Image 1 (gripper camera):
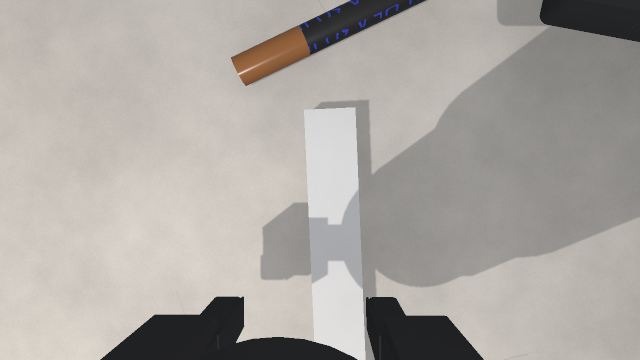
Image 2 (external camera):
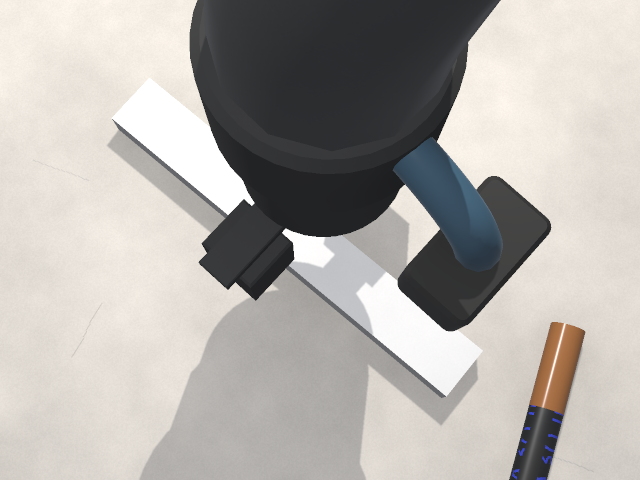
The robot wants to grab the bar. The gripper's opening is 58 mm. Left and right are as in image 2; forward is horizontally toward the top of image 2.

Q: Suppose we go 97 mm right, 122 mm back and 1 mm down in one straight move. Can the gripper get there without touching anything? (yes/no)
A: yes
